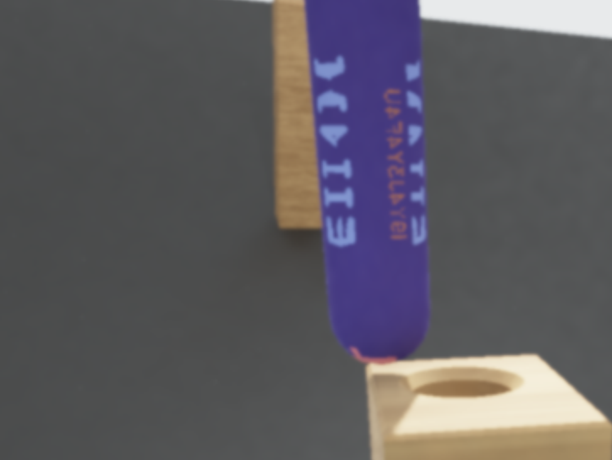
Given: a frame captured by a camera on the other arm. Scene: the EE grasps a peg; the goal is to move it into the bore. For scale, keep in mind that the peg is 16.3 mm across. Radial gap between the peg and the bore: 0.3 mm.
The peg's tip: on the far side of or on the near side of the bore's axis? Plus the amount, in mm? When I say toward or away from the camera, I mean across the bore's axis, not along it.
far side, 5 mm
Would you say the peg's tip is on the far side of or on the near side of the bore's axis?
far side
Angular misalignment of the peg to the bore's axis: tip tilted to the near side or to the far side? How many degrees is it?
0 deg
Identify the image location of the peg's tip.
(382, 362)
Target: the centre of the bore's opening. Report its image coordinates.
(462, 381)
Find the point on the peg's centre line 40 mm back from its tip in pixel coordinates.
(367, 93)
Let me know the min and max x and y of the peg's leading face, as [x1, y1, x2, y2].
[373, 360, 392, 365]
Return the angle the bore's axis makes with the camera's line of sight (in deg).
75 deg
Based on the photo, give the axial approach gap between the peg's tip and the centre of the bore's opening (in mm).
2 mm
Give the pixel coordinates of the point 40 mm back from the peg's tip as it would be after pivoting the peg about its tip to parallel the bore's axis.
(367, 93)
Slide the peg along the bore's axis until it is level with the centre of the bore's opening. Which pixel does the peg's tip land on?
(383, 375)
